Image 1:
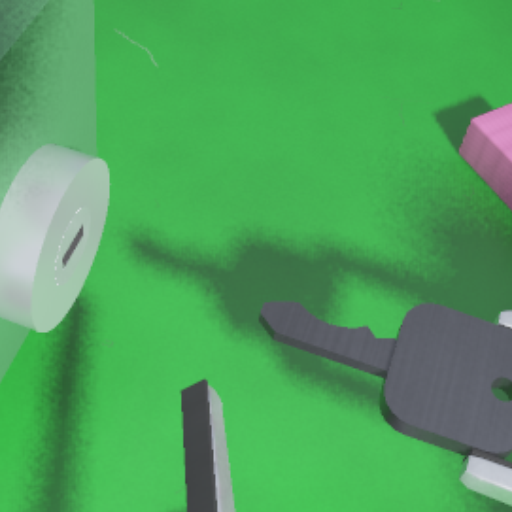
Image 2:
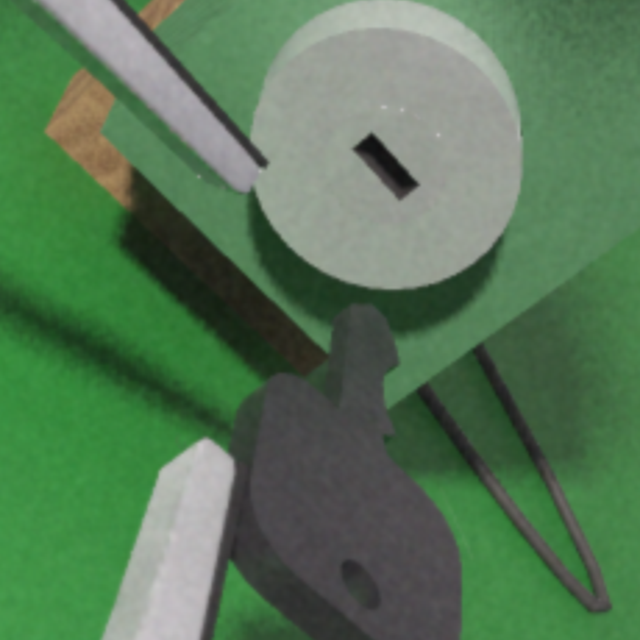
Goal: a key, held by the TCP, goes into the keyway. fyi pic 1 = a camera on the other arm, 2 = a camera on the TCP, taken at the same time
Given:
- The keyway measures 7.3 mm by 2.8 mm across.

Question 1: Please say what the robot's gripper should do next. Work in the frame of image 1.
It's lined up and straight, so slide it straight in.
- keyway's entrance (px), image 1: [72, 246]
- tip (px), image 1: [261, 311]
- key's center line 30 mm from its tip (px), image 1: [455, 378]
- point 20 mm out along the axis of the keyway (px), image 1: [196, 289]
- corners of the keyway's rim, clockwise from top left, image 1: [82, 223], [83, 234], [62, 269], [62, 258]
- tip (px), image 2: [370, 319]
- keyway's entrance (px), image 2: [386, 166]
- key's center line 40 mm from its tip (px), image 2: [341, 623]
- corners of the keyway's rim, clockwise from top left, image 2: [351, 148], [372, 131], [420, 184], [399, 201]
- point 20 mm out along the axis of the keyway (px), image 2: [375, 262]
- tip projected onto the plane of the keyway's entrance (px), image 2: [387, 166]
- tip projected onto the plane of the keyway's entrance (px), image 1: [73, 245]
